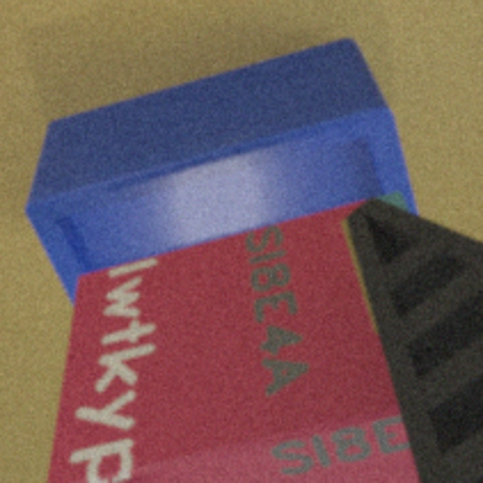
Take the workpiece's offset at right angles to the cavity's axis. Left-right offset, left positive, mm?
-2.6 mm

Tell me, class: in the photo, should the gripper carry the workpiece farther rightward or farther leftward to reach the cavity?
It should carry it farther leftward.

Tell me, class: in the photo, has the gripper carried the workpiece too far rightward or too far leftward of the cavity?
It has carried it too far rightward.

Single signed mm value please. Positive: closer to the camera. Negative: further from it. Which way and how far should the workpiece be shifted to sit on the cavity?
-6.3

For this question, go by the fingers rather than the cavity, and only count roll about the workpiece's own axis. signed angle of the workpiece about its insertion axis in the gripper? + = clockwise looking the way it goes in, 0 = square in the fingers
+29°
